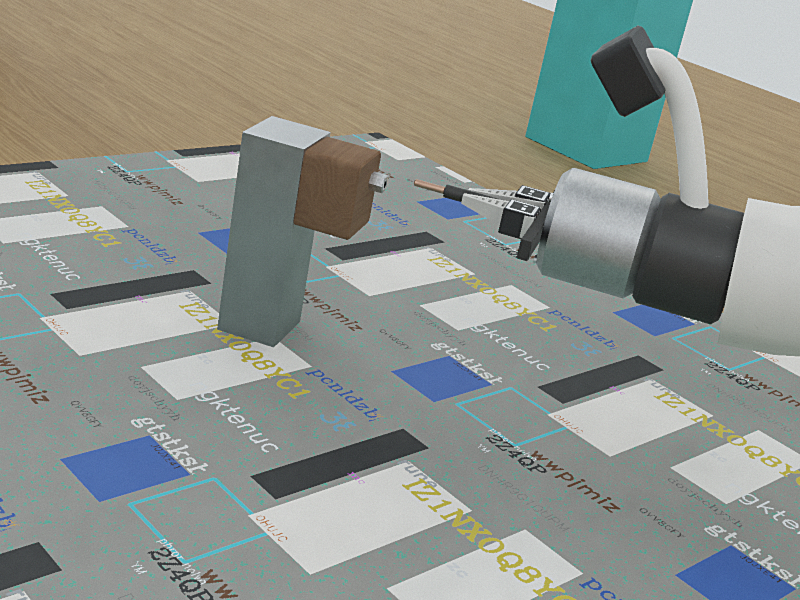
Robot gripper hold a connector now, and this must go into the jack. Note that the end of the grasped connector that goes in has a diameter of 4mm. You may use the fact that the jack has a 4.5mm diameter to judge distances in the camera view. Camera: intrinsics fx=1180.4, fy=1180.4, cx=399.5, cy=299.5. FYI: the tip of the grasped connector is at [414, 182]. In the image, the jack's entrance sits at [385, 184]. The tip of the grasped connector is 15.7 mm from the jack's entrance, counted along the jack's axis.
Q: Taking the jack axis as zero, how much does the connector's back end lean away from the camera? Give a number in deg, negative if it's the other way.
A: 0.0
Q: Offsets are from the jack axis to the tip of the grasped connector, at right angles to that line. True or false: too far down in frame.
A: False
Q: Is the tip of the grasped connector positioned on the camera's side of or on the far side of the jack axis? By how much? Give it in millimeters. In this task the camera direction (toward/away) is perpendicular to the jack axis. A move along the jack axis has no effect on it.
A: Can't tell exactly from this view: probably between 8 mm to the camera's side and 2 mm to the far side. I'd look again from closer, or from another side.
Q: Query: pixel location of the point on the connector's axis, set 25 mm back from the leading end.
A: [457, 194]
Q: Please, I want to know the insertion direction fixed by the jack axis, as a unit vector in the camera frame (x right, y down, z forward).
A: [-0.94, -0.28, 0.21]
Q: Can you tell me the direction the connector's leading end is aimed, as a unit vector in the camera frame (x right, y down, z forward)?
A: [-0.94, -0.28, 0.21]
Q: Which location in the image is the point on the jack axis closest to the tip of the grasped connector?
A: [411, 191]
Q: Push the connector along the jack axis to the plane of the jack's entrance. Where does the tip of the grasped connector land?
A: [388, 174]
